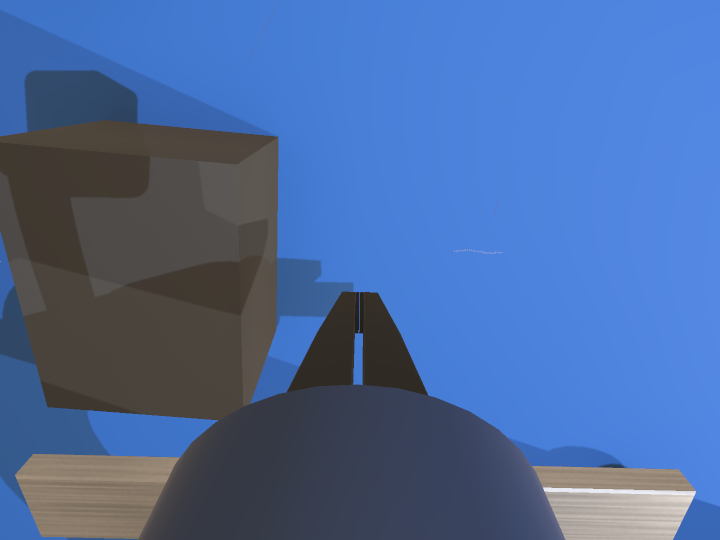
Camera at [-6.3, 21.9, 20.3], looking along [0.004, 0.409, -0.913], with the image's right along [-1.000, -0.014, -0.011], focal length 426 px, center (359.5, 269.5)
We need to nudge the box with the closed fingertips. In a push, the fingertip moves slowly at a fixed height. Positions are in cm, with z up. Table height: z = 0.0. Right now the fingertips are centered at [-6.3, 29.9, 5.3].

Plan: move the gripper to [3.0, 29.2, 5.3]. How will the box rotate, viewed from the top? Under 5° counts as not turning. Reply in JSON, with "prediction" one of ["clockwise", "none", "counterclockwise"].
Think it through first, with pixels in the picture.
The push goes from [359, 299] to [123, 278].
In the picture, it goes mostly left.
The center of mass is at [170, 263]. Projected to the push's height, it's at [151, 281].
The push's line passes through the center of mass.
Pushing left, through the center of mass, slides it with almost no turn.
Answer: {"prediction": "none"}

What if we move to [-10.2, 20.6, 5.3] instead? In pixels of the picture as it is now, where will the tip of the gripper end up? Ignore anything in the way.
[493, 33]

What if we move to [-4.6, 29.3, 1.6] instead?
[325, 250]
